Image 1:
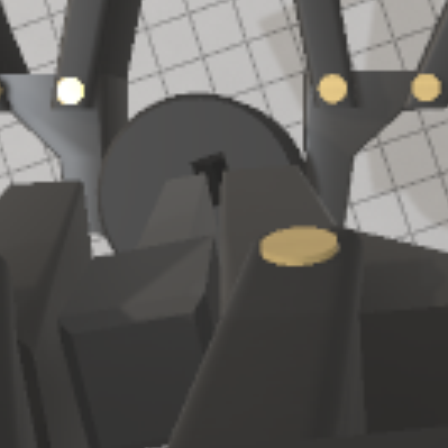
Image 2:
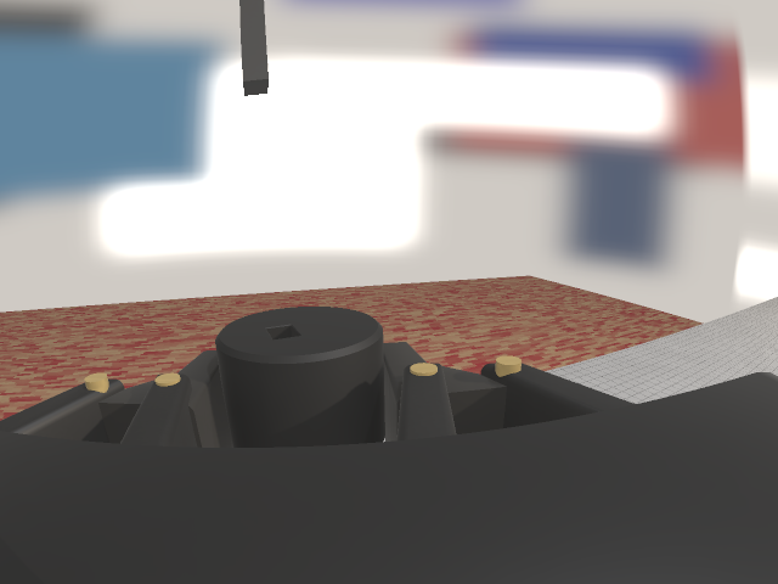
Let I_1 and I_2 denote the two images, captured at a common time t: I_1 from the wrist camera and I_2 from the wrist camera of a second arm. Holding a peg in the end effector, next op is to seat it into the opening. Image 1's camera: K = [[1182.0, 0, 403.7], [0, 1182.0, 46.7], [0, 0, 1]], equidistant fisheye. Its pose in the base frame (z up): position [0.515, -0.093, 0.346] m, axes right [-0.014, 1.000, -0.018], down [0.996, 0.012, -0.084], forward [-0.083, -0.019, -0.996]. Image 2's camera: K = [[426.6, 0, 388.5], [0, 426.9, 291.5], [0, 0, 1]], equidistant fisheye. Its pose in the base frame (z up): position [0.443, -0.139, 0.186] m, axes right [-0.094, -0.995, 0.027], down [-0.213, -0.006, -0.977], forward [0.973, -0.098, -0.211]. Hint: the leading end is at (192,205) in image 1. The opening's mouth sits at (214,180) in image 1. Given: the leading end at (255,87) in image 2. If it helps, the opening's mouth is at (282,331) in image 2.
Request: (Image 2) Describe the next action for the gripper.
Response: Swing the peg's back end 5° right and 9° to the near side, pivoting on its leading end. Roll it 9° counterclockwise, as seen from its back end. Move the peg 3.2 mm right and 2.7 mm to the near side. Then push it straight in.
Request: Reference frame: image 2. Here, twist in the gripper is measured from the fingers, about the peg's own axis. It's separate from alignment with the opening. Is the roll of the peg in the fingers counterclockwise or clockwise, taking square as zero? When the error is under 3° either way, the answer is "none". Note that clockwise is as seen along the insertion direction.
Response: counterclockwise
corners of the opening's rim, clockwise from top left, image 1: (191,163), (222,152), (238,197), (207,208)
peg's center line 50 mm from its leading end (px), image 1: (162,317)
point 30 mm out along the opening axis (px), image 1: (184,184)
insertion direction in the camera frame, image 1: [-0.02, 0.09, 1.00]
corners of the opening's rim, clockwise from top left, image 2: (265,328), (290,324), (300,335), (273,339)
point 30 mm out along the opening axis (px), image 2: (273,171)
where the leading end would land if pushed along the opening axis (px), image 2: (266,328)
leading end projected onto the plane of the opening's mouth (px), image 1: (237,194)
